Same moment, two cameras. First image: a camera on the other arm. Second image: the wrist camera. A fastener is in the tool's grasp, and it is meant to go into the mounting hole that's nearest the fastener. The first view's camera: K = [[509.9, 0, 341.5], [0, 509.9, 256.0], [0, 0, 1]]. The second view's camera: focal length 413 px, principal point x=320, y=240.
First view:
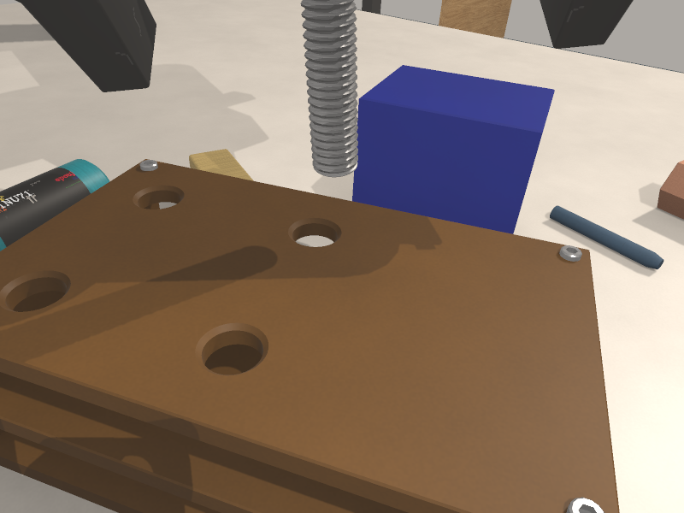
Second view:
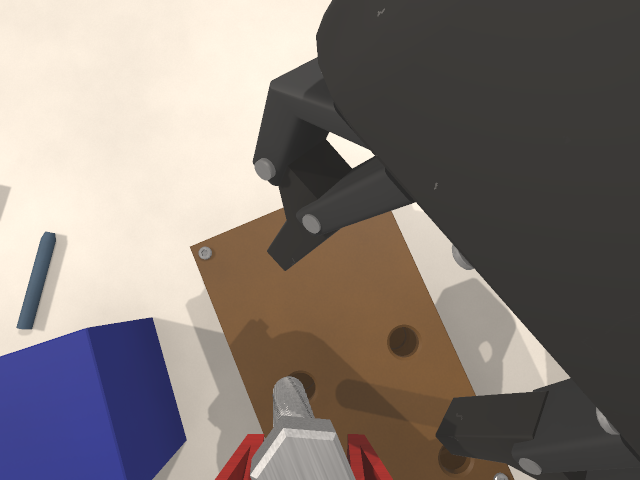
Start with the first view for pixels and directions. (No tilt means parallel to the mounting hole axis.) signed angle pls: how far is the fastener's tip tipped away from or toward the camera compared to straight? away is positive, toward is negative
+5°
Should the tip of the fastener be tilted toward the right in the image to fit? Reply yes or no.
no
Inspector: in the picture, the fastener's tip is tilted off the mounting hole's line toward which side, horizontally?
Right
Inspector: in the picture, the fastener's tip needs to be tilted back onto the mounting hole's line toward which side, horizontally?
Left
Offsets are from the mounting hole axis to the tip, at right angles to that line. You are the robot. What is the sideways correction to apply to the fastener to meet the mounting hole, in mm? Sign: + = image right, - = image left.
-5.0 mm
